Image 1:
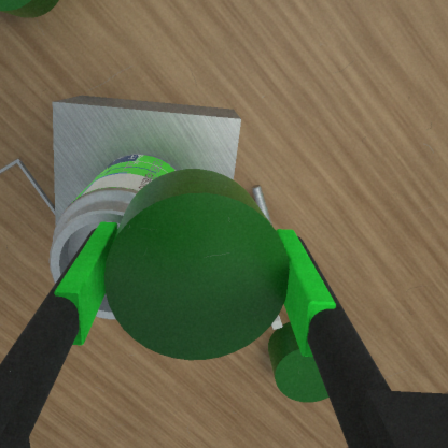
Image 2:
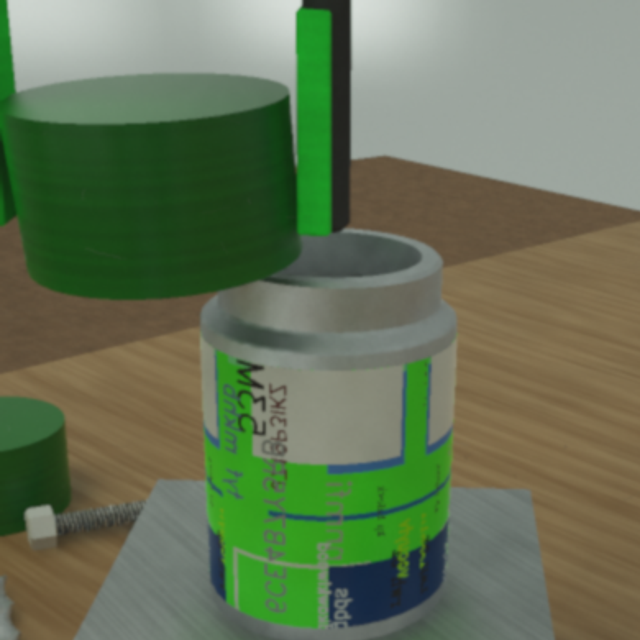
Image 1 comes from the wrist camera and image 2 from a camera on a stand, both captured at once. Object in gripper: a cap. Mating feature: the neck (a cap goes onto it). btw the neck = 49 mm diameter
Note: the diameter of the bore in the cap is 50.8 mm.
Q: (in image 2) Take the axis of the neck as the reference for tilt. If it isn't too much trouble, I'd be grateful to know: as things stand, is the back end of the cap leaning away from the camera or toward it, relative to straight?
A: Toward
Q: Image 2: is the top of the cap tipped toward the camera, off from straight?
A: yes
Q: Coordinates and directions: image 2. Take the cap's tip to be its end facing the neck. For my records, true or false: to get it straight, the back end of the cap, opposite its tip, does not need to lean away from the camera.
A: False
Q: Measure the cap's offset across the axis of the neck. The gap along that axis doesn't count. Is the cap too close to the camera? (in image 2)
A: Yes.
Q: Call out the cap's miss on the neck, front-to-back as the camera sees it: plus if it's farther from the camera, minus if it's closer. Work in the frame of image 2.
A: -13 mm
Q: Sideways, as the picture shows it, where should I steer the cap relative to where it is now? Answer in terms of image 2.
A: Further right
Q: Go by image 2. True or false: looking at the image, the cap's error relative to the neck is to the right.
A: False
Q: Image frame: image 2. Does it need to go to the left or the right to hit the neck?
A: right
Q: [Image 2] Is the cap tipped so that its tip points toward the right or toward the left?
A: Its tip points toward the right.
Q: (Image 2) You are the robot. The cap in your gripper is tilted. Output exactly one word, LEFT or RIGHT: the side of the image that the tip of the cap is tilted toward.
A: RIGHT
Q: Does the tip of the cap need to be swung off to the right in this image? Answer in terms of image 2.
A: No.
